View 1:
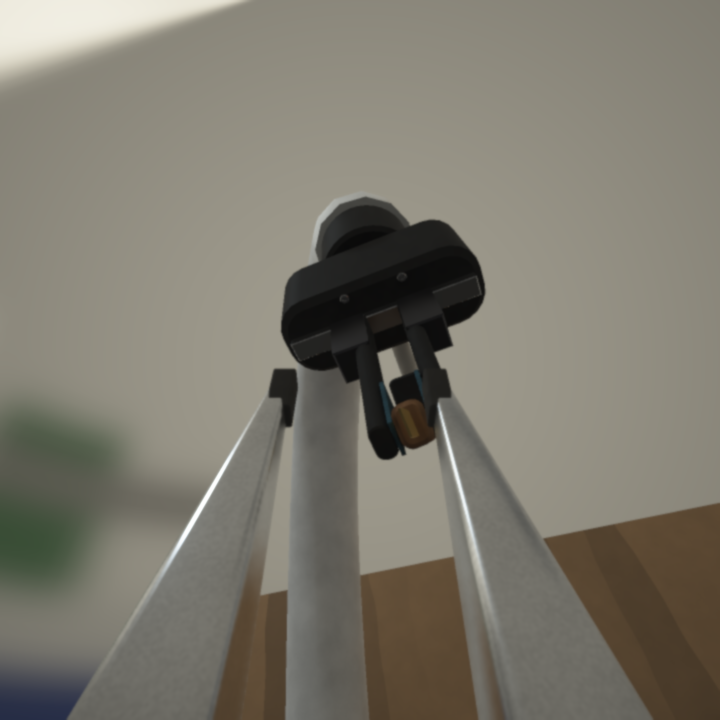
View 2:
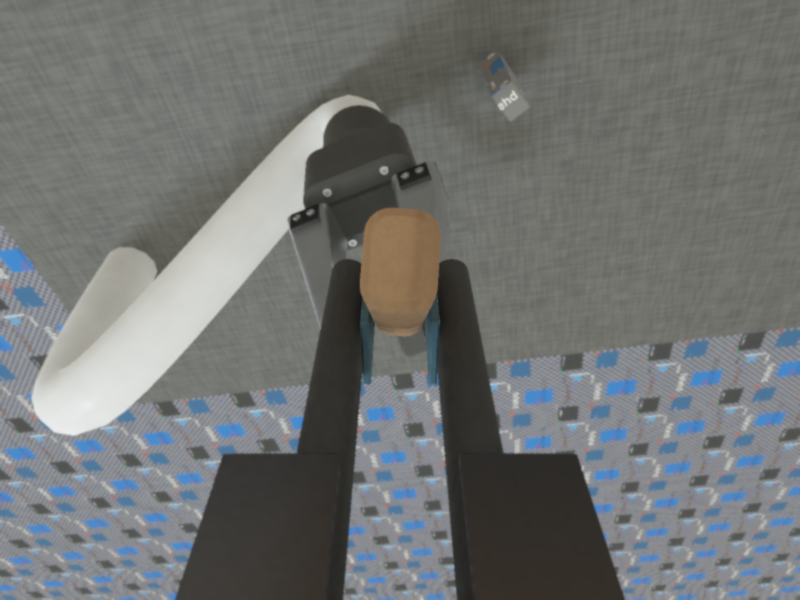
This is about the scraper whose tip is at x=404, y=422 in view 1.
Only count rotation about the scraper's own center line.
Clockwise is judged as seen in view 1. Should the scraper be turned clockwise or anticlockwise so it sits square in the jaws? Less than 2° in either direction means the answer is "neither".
Clockwise

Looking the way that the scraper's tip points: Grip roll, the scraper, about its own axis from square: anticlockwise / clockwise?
Clockwise

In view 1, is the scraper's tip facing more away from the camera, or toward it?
Toward

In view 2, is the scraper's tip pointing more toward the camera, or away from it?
Away
